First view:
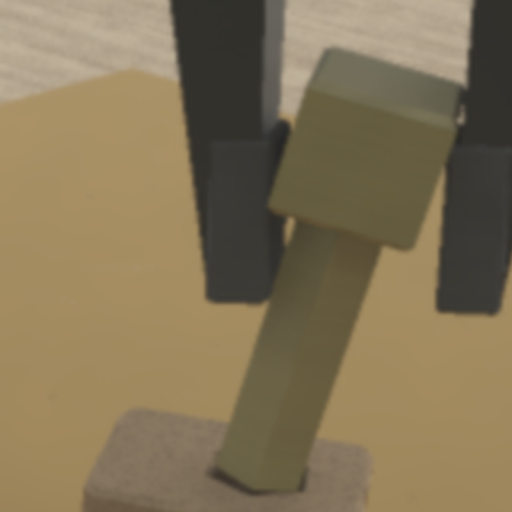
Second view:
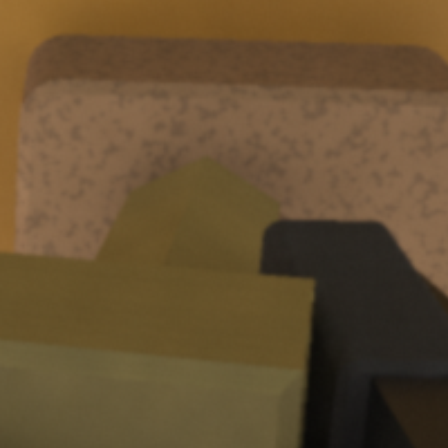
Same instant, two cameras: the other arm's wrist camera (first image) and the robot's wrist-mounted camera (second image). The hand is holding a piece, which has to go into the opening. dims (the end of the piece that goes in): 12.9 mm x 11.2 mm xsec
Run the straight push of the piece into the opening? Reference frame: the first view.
Not yet. Tilt the piece's rear end 9° to the left, pivoting on its tip. Shift the piece 0.27 cm further from the camera. Then guide it straight in.
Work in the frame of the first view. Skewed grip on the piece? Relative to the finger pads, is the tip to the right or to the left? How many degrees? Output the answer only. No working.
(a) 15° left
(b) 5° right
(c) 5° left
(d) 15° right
a
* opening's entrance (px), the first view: [258, 471]
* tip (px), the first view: [259, 468]
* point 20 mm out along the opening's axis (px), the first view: [280, 334]
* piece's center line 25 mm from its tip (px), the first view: [316, 299]
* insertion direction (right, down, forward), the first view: [-0.05, 0.85, 0.52]
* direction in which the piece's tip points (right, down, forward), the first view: [-0.20, 0.81, 0.55]
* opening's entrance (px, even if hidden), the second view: [202, 265]
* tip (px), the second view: [201, 238]
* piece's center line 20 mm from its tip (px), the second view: [173, 319]
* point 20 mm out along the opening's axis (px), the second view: [220, 351]
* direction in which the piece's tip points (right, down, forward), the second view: [0.27, -0.24, 0.93]
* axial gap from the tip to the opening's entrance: 0.18 cm
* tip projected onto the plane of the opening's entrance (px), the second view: [200, 231]
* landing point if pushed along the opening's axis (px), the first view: [257, 480]
